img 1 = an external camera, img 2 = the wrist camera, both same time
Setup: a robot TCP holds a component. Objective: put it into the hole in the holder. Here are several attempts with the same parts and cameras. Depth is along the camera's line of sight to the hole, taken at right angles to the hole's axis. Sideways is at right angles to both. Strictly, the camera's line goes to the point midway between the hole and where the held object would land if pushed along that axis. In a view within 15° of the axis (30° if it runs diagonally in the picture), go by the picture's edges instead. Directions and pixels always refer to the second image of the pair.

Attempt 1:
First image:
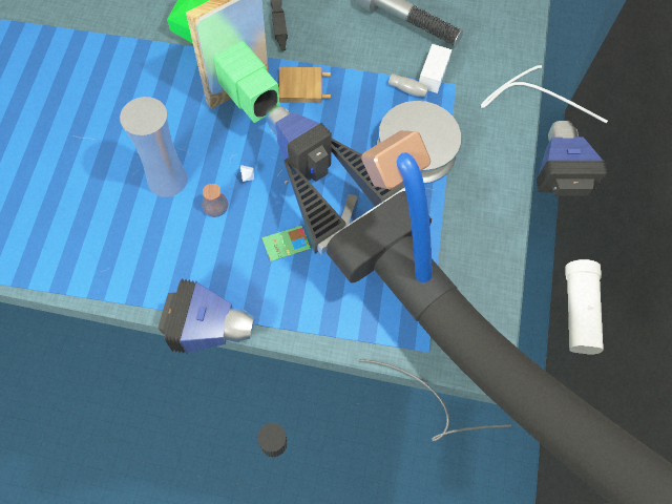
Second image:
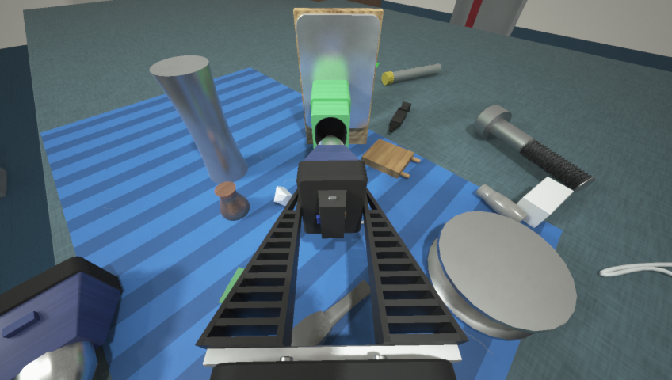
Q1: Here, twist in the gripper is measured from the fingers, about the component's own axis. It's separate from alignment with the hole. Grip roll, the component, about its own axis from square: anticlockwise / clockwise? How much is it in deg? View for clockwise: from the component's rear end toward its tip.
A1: 0.0°
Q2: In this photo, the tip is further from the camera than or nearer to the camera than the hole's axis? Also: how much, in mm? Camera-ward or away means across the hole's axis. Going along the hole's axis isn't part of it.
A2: 2 mm further
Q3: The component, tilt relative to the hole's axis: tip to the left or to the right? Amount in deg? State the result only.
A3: 0.8° left
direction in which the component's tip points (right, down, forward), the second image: [-0.03, -0.73, 0.68]

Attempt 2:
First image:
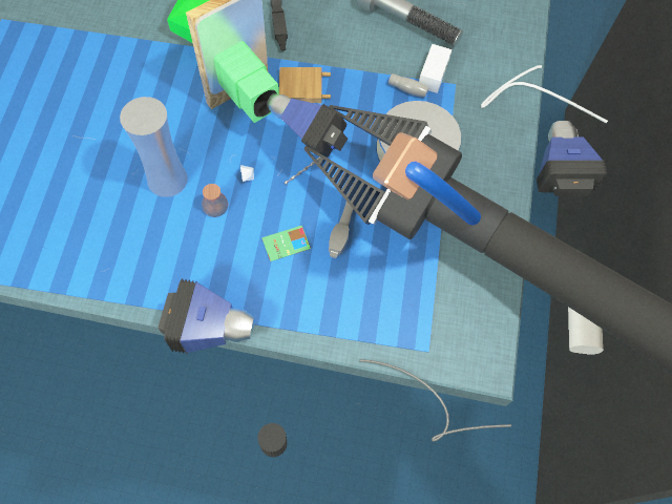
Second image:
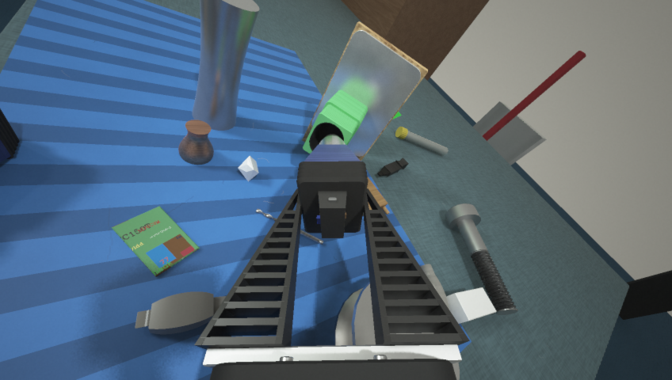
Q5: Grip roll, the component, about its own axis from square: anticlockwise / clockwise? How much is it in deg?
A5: 0.0°
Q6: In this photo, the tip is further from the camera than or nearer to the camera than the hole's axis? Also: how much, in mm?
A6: 4 mm nearer
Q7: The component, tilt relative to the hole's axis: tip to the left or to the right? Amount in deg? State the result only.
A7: 19.6° left
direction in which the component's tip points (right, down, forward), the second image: [-0.01, -0.75, 0.67]
